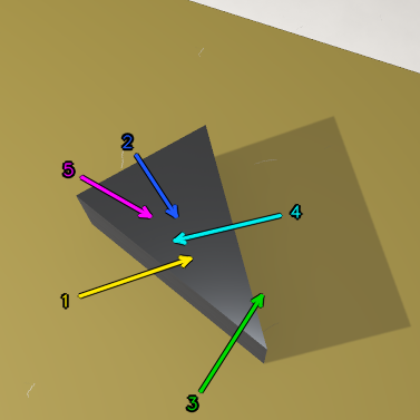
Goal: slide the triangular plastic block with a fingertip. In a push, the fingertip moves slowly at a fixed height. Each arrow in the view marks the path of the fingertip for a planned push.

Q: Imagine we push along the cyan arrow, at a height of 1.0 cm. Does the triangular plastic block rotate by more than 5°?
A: No
